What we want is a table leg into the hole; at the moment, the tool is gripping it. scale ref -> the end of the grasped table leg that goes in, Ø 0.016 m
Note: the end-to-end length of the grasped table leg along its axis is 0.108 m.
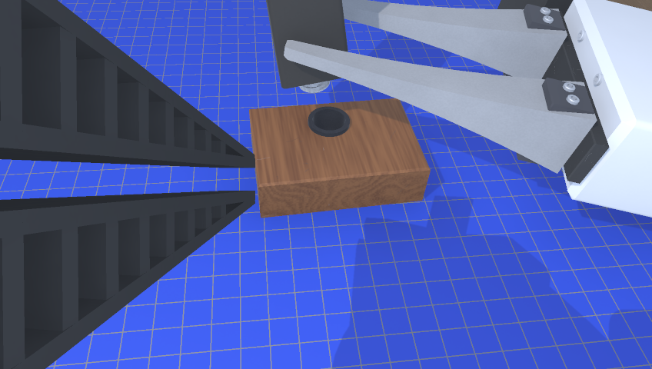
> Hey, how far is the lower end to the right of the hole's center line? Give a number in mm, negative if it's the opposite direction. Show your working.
Lower end at (314, 83), hole at (329, 119)
Gap along the axis ≈ 18.7 mm
Pushed straight in, it lands at (313, 113)
Its miss has a component of 15.9 px to the left
Scale that way ≈ 1.95 px/mm
Offset = 15.9 / 1.95 = 8.2 mm
Answer: -8.2
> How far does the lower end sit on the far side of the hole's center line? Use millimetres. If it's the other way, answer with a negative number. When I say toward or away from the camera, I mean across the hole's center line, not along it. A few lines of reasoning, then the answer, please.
Lower end at (314, 83), hole at (329, 119)
Gap along the axis ≈ 18.7 mm
Pushed straight in, it lands at (313, 113)
Its miss has a component of 5.4 px further from the camera
Scale that way ≈ 1.25 px/mm
Offset = 5.4 / 1.25 = 4.3 mm
Answer: 4.3
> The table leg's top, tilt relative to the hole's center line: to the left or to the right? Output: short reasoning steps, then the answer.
Lower end at (314, 83)
30 mm back along its center line: (306, 29)
If it were straight, that would be at (316, 28)
The difference has a component of 9.6 px to the left
At about 2.24 px/mm, that's 9.6 / 2.24 = 4.3 mm
Its top leans asin(4.3 / 30) = 8° that way, so its lower end points to the right
Answer: Left
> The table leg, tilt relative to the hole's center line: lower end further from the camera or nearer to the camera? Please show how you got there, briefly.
If it were straight, the table leg would be seen about 54° from end-on
It's seen about 53° from end-on
Its top leans 54 - 53 = 1° nearer to the camera, so its lower end points further from the camera
Answer: Further
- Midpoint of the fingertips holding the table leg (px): (294, 22)
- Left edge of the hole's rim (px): (312, 118)
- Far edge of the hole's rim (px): (329, 109)
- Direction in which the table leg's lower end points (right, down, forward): [0.09, 0.65, 0.75]
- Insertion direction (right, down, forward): [-0.05, 0.68, 0.73]
